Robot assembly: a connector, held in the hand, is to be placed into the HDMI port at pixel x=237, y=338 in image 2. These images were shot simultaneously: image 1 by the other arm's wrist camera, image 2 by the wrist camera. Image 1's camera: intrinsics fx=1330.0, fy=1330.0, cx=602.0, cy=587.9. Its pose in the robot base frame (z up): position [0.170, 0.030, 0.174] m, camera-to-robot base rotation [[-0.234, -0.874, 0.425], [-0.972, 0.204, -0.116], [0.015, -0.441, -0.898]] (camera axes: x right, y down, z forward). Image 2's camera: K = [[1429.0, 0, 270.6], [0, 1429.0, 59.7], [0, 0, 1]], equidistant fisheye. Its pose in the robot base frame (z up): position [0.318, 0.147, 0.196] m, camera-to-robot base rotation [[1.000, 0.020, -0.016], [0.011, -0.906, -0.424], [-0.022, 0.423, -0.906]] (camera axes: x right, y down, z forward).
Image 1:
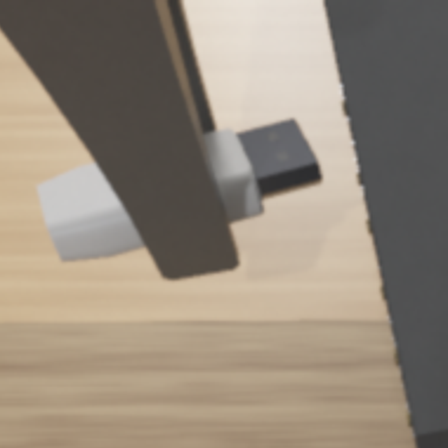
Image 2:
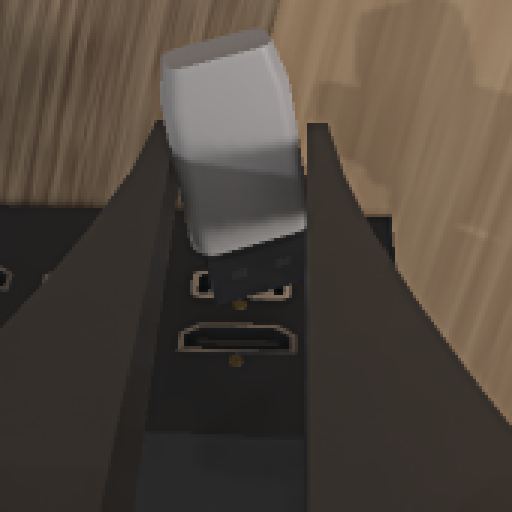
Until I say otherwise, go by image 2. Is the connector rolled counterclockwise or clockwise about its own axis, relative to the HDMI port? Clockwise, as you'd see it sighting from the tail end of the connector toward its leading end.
Counterclockwise
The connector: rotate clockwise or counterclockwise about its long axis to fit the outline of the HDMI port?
Clockwise
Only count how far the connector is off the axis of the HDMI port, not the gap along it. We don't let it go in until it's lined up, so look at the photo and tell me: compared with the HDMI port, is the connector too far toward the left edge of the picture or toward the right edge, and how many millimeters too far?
Toward the right edge, 3 mm
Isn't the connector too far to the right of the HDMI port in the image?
Yes
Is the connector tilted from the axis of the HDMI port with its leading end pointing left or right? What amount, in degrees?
9 degrees right
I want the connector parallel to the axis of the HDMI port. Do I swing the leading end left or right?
Left
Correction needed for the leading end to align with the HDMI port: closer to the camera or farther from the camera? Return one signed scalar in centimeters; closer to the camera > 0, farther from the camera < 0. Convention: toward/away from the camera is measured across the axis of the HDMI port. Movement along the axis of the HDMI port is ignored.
0.5
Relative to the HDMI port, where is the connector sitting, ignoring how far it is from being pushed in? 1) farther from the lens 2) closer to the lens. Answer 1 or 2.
1
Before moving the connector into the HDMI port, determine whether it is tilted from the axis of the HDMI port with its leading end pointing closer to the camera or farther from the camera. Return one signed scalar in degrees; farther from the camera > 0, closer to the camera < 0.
2
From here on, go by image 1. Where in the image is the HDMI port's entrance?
[351, 138]
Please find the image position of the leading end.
[310, 153]
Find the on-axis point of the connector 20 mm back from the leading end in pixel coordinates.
[171, 190]
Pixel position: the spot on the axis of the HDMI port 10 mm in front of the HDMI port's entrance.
[278, 150]
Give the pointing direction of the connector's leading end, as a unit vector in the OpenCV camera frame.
[0.92, -0.33, 0.21]
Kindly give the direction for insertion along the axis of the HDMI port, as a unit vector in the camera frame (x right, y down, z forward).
[0.97, -0.20, 0.12]
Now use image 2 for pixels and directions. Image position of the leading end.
[261, 284]
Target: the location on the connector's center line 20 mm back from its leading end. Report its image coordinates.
[237, 161]
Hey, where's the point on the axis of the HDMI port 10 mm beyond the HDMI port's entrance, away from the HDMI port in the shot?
[237, 278]
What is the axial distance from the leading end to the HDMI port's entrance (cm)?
0.6
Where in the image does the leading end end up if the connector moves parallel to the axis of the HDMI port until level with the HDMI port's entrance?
[261, 319]
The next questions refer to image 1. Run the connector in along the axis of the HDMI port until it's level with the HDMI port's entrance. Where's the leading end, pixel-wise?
[352, 146]
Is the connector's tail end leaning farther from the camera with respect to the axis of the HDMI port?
No
